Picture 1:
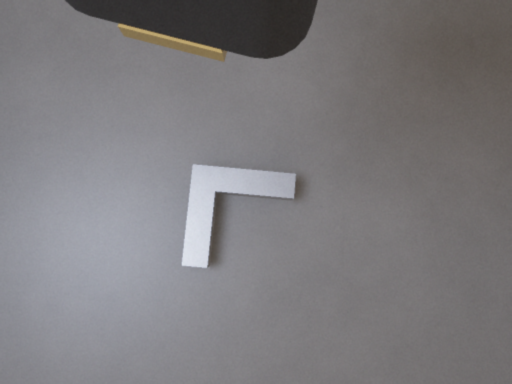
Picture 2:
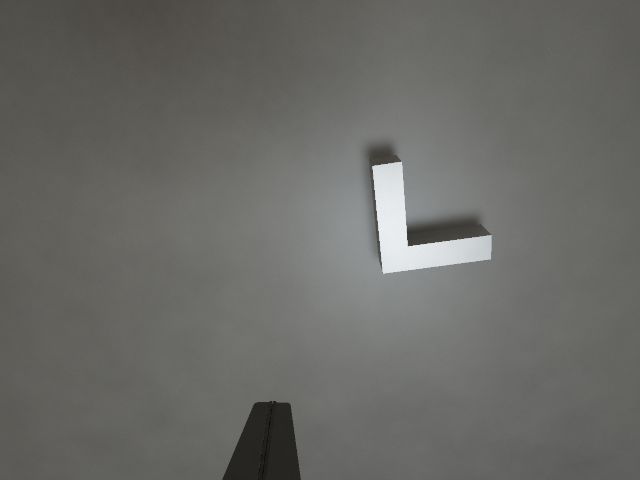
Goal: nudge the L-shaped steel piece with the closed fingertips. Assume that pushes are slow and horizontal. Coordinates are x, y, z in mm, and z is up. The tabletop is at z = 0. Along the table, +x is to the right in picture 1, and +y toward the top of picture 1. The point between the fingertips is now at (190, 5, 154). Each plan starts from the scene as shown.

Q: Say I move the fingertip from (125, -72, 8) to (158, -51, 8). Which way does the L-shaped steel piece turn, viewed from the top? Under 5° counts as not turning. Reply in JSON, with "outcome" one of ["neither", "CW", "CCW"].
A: {"outcome": "CW"}

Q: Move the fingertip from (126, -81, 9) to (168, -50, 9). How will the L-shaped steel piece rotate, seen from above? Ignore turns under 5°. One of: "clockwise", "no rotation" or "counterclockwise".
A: clockwise

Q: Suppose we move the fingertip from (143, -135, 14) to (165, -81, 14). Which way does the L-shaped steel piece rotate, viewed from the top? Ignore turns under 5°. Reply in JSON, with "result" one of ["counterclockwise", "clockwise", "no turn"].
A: {"result": "no turn"}

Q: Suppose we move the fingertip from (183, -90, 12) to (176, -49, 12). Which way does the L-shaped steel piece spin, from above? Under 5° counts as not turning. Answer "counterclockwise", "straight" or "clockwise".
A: counterclockwise

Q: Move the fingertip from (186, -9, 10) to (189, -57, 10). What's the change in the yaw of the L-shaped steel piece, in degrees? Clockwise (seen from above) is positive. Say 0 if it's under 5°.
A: 17

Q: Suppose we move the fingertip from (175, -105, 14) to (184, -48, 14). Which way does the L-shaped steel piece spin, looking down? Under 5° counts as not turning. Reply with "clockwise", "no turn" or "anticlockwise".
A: anticlockwise

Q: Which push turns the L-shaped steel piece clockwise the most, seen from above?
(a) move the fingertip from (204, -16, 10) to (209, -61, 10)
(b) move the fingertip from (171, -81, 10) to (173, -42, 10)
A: (a)

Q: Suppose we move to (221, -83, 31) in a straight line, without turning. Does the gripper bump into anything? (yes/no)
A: no

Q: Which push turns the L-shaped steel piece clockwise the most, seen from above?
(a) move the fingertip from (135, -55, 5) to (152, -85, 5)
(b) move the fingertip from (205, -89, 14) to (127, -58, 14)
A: (b)
